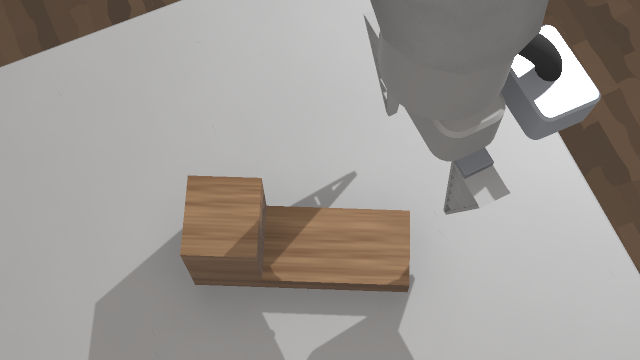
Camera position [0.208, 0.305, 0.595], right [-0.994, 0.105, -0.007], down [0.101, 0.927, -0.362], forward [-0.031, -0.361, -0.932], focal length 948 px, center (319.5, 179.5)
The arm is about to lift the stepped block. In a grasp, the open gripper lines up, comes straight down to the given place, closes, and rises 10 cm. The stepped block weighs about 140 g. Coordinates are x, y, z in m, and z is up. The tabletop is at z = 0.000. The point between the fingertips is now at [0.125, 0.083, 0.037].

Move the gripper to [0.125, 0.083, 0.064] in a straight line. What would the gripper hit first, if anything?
Nothing
